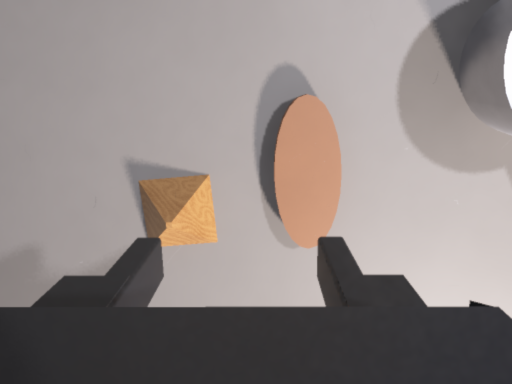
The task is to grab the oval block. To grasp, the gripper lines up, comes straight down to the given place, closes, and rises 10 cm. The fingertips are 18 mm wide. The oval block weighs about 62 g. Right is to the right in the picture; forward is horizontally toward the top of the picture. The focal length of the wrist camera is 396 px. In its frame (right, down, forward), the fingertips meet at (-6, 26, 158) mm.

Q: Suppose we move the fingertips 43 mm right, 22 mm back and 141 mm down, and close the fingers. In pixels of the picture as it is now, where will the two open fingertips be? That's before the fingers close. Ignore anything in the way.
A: (267, 210) and (348, 209)

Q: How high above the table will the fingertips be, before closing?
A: 9 mm

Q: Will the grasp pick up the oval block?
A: Yes

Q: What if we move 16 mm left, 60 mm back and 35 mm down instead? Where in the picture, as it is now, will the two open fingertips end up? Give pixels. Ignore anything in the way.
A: (156, 337) and (273, 337)

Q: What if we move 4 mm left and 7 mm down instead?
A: (157, 250) and (304, 249)

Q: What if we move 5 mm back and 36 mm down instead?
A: (182, 237) and (306, 237)

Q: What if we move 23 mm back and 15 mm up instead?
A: (157, 329) and (319, 329)
